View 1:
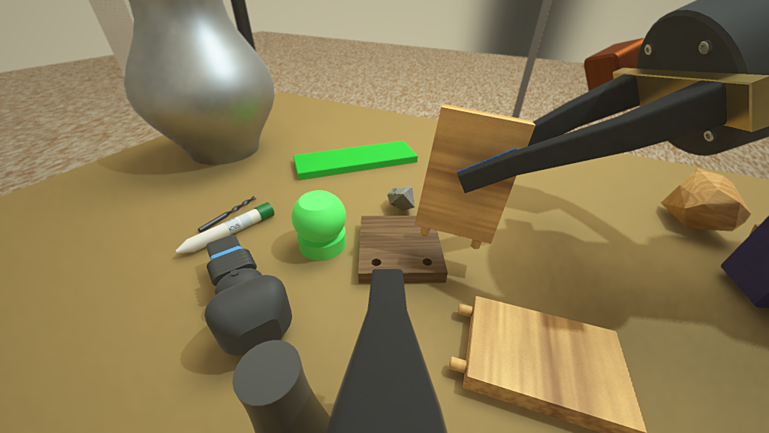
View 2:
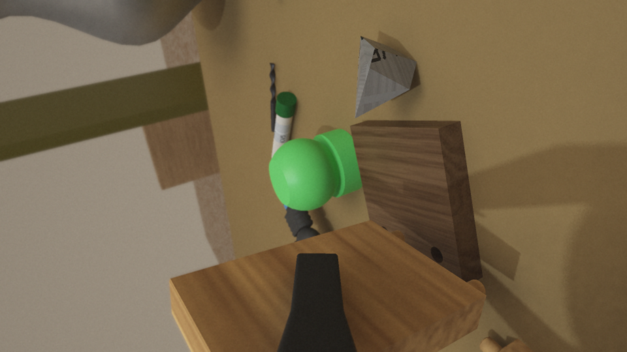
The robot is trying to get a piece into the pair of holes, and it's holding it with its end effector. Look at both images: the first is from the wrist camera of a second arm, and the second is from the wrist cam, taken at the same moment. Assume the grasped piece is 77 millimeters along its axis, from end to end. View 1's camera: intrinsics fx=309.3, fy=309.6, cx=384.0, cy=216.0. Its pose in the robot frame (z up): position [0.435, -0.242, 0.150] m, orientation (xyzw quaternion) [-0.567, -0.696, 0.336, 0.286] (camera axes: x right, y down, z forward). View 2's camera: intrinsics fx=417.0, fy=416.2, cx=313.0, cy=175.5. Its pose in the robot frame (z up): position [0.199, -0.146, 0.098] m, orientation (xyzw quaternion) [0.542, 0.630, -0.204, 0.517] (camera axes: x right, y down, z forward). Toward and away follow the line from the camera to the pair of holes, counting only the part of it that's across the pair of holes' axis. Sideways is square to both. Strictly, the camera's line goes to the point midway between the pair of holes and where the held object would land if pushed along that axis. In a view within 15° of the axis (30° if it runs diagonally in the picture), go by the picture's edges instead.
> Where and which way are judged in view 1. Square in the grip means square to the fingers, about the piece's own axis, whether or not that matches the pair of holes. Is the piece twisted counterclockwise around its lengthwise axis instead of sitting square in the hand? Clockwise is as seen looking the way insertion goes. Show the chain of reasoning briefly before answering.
Across its tip, its midline runs from [419, 233] to [479, 248]
Square in the fingers, that would run from [419, 235] to [478, 246]
So it's rolled about 7° clockwise
So: no

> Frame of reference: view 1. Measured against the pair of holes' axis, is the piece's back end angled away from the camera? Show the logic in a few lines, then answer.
Tip at [449, 240]
50 mm back along its center line: [471, 164]
If it were straight, that would be at [462, 170]
The difference has a component of 8.1 px away from the camera
At about 0.88 px/mm, that's 8.1 / 0.88 = 9.2 mm
Its back end leans asin(9.2 / 50) = 11° that way, so its tip points towards the camera
So: yes

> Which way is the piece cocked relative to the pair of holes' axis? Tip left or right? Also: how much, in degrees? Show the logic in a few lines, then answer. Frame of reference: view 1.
Tip at [449, 240]
50 mm back along its center line: [471, 164]
If it were straight, that would be at [462, 170]
The difference has a component of 9.5 px right
At about 1.91 px/mm, that's 9.5 / 1.91 = 5.0 mm
Its back end leans asin(5.0 / 50) = 6° that way, so its tip points left
So: left, 6 degrees

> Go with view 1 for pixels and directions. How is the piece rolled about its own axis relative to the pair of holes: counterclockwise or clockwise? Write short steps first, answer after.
Across its tip, its midline runs from [419, 233] to [479, 248]
Matched to the pair of holes, that would run from [419, 237] to [477, 243]
So it's rolled about 16° clockwise
So: clockwise

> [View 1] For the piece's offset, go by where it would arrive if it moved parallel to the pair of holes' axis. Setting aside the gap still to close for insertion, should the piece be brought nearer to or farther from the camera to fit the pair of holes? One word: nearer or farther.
nearer

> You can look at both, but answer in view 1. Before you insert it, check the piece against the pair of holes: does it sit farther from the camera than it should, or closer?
Farther

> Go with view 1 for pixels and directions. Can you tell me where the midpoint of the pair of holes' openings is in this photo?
[401, 262]

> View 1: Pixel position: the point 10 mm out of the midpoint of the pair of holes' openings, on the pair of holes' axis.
[402, 250]

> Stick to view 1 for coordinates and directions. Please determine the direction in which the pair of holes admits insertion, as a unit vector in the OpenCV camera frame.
[-0.02, 0.79, 0.61]

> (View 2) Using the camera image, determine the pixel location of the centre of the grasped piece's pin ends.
[435, 260]

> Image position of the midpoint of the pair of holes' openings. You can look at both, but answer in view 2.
[408, 243]

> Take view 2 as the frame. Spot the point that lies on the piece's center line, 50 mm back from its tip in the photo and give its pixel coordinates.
[304, 313]

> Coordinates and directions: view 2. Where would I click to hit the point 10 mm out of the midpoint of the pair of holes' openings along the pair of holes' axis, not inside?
[388, 252]

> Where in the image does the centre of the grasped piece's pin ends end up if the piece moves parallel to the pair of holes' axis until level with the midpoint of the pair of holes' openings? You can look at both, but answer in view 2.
[461, 247]

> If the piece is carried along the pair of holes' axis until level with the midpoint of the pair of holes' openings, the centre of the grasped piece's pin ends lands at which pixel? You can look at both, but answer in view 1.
[446, 253]

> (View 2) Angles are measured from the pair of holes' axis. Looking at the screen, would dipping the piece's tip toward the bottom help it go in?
No
